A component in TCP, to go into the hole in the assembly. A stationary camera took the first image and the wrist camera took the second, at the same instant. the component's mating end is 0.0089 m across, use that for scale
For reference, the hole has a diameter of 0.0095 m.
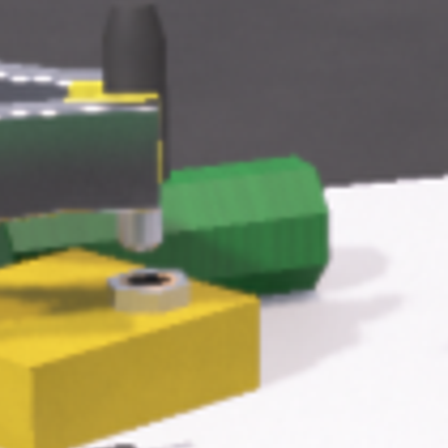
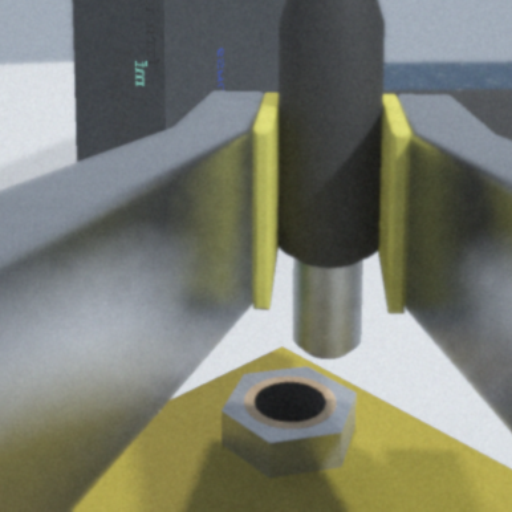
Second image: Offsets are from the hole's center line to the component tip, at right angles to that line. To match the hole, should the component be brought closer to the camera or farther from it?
Farther
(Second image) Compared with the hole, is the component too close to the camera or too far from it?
Too close
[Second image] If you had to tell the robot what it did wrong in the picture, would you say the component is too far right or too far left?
I'd say it's too far right.
